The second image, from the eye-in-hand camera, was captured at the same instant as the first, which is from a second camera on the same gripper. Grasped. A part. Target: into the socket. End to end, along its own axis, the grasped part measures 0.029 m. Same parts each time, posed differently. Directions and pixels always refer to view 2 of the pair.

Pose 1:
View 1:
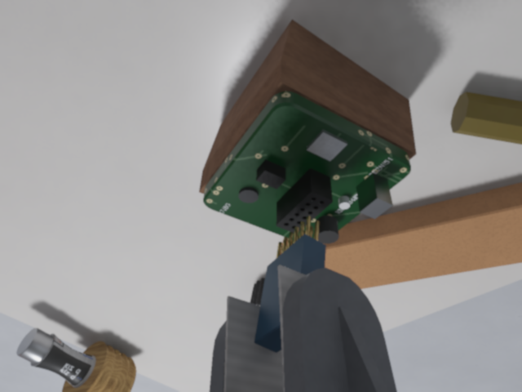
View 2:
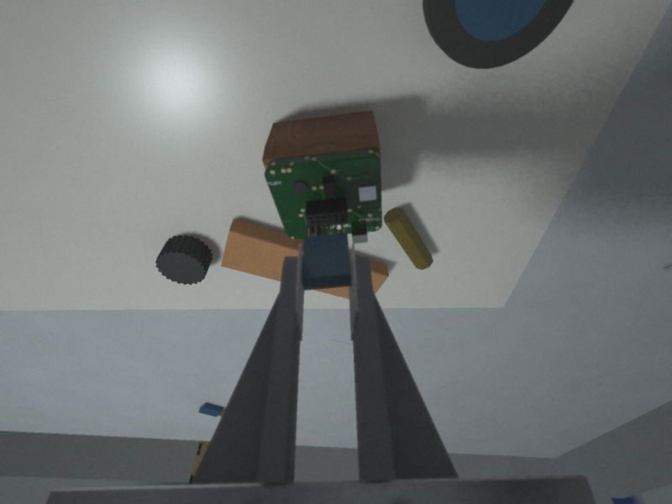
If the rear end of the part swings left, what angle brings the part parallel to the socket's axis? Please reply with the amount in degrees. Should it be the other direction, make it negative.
0.0
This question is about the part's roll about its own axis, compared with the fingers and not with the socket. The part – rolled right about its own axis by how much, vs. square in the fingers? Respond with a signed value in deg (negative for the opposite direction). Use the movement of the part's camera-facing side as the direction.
-7.7
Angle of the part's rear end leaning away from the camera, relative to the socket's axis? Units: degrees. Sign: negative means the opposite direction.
-8.8
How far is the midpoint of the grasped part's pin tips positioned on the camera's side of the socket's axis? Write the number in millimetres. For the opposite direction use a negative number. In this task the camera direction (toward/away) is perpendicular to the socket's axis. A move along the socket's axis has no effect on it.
2
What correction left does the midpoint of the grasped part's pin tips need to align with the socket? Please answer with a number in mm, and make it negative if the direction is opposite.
0
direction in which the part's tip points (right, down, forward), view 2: [-0.03, -0.68, 0.73]

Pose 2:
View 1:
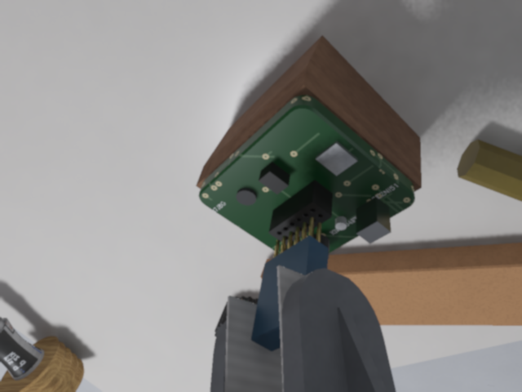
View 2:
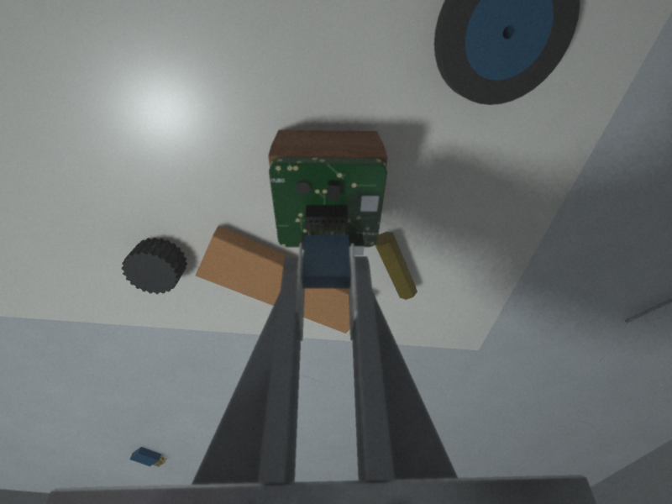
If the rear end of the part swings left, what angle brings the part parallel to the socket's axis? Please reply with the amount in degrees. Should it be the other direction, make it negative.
0.0
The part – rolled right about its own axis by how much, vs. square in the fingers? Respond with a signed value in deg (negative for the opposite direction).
0.0
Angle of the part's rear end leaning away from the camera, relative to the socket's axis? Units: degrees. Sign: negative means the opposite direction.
0.0
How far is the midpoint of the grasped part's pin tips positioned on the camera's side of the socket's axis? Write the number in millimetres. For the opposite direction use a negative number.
0
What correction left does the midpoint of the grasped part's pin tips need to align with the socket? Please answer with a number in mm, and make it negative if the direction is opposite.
0
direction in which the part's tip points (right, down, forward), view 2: [-0.03, -0.68, 0.73]

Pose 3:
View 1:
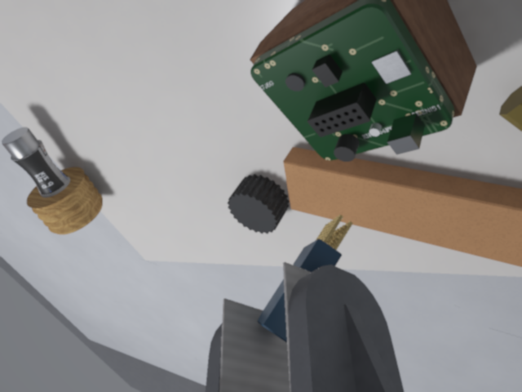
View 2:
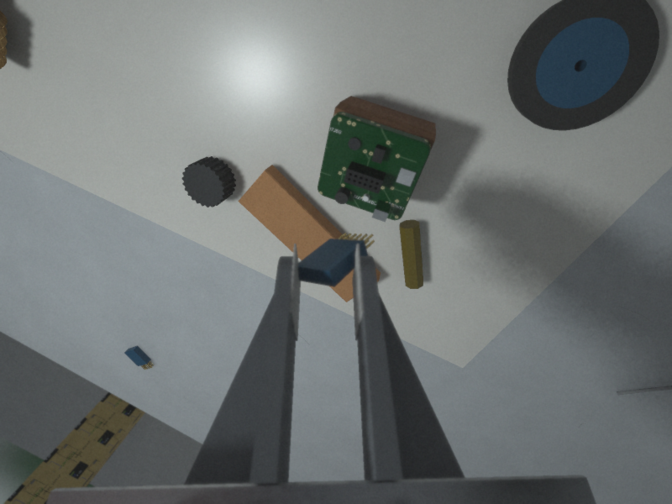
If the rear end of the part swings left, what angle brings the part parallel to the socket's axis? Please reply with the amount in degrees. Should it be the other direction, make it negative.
-19.9
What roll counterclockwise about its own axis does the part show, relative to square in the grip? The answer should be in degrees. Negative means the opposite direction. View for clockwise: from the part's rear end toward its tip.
20.2
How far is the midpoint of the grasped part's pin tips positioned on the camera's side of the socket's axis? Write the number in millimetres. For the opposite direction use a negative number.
-5
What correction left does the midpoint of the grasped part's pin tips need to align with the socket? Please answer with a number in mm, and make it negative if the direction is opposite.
7
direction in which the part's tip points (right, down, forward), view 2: [0.58, -0.48, 0.66]

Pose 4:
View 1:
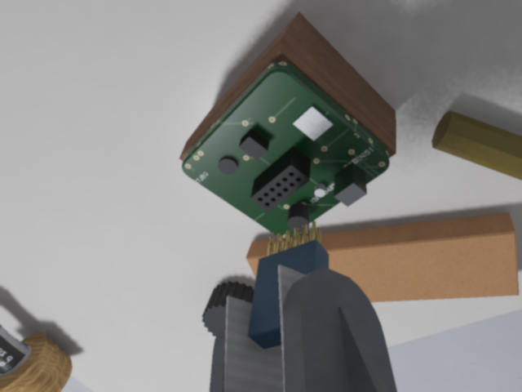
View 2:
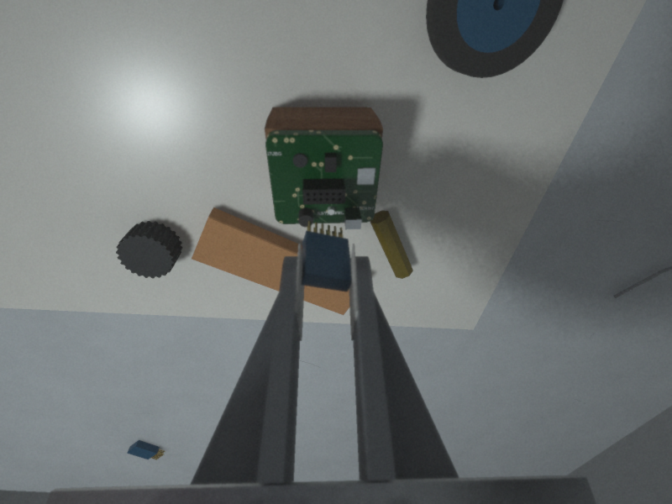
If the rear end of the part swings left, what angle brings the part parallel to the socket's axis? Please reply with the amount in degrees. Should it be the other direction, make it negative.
-0.2
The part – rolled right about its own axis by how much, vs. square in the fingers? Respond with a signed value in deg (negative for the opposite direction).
16.0
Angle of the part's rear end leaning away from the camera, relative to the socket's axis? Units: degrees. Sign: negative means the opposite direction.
1.1
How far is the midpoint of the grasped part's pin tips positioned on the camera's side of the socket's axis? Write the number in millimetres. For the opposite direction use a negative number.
-7
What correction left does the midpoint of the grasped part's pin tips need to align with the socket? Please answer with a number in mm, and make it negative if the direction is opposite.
0
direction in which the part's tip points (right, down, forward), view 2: [-0.06, -0.70, 0.71]
